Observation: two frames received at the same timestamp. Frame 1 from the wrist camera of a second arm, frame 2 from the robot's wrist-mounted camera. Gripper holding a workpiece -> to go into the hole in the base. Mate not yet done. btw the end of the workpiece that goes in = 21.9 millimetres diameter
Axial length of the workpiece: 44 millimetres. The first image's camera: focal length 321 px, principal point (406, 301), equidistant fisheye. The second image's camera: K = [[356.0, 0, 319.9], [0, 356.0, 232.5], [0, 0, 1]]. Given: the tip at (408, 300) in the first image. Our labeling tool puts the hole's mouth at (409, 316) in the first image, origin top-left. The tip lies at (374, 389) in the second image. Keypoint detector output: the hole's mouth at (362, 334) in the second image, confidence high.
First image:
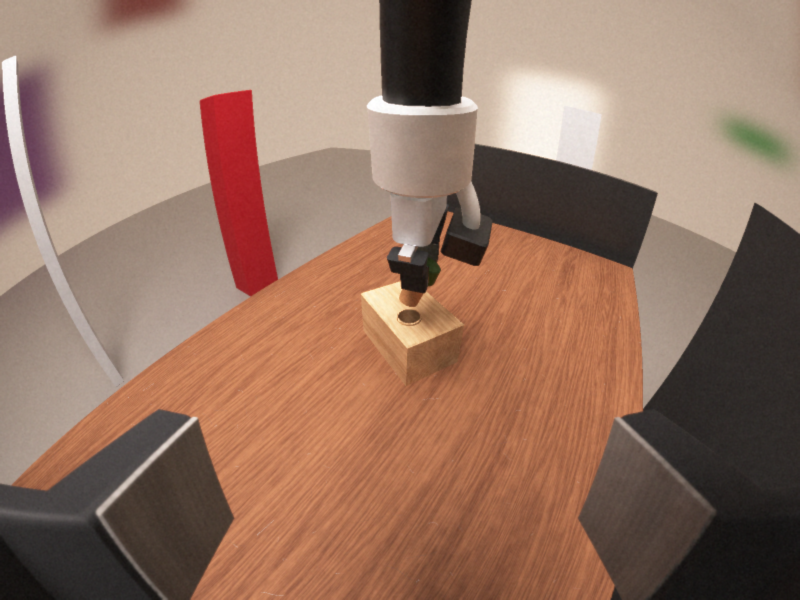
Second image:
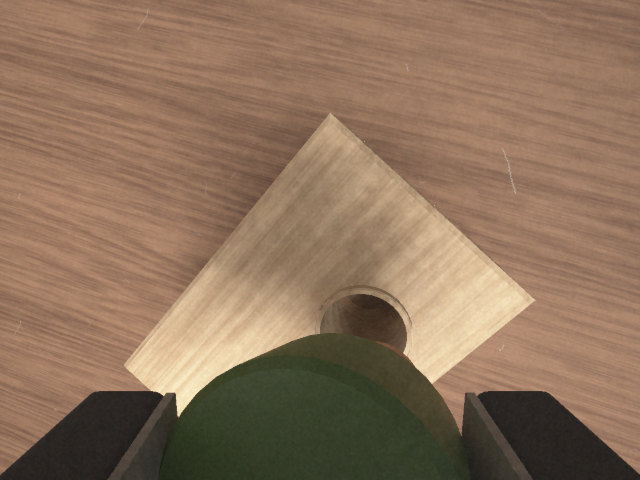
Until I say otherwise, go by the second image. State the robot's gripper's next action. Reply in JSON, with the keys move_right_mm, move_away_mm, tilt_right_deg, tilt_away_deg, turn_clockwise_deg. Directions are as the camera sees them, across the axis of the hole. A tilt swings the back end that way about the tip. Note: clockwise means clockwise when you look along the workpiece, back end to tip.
{"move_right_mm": -4.0, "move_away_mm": -0.1, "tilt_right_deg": 9, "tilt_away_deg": 18, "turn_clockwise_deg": 0}
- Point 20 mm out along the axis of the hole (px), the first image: (409, 300)
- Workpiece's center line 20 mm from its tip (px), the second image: (353, 429)
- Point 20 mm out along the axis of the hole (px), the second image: (355, 380)
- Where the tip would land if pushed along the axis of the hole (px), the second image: (377, 337)
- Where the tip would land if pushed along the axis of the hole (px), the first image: (407, 318)
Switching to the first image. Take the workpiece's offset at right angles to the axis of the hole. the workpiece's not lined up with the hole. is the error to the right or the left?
to the left
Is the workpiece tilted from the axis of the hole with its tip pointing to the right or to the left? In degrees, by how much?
19° left
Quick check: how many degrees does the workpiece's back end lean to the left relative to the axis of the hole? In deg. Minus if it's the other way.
-19
